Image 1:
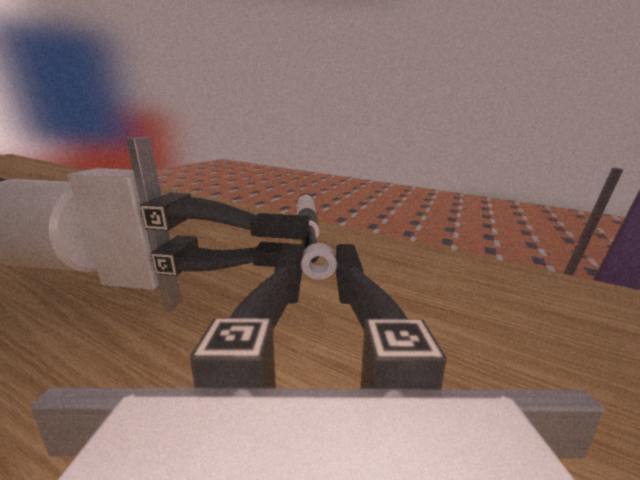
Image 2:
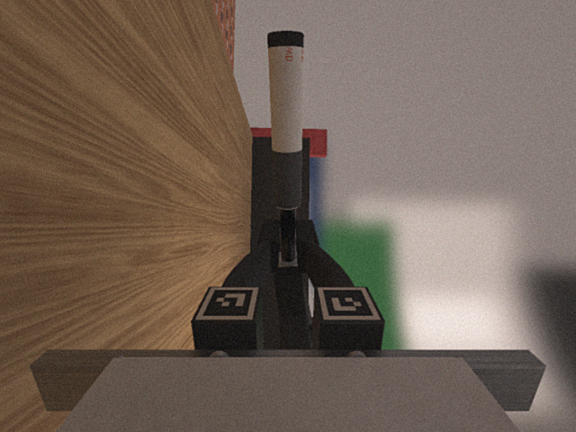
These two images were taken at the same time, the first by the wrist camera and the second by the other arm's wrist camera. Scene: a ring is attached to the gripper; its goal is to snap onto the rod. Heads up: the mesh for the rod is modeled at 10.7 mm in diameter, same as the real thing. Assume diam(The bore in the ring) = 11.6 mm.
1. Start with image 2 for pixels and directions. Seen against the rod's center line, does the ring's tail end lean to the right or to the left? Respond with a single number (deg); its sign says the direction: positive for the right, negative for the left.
-3.7
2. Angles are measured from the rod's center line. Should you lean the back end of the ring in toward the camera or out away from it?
away
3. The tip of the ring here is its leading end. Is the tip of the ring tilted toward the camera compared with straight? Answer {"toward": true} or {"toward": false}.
{"toward": false}
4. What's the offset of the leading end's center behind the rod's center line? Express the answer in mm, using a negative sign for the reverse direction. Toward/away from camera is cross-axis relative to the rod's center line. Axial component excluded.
+5.1
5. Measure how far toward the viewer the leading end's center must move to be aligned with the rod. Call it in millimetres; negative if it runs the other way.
+5.1
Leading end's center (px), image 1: [319, 257]
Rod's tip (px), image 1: [310, 255]
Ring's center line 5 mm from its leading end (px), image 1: [319, 262]
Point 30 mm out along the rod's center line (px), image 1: [312, 280]
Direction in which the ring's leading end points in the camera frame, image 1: [0.00, -0.44, 0.90]
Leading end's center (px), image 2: [288, 257]
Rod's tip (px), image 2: [288, 257]
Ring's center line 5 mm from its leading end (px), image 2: [288, 263]
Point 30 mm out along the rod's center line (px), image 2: [288, 289]
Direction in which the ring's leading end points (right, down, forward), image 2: [0.05, -0.91, -0.40]
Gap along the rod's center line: 3.8 mm
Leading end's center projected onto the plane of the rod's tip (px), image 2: [288, 253]
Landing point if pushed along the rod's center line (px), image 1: [318, 255]
